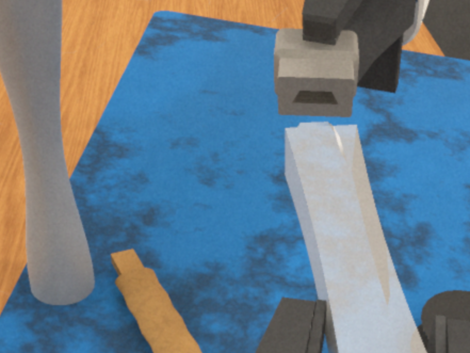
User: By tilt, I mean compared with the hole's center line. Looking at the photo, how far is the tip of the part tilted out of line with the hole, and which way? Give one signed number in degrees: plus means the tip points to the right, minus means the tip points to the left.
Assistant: -9°
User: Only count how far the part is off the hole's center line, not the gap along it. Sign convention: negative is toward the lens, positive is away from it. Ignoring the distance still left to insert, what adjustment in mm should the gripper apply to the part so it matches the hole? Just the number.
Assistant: 6
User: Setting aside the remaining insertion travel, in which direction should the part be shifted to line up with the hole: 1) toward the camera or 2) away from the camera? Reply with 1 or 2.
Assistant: 2
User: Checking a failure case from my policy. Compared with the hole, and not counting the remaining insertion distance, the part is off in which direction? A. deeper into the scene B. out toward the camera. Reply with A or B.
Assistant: B
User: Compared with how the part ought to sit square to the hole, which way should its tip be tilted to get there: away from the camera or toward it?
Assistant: Away from the camera
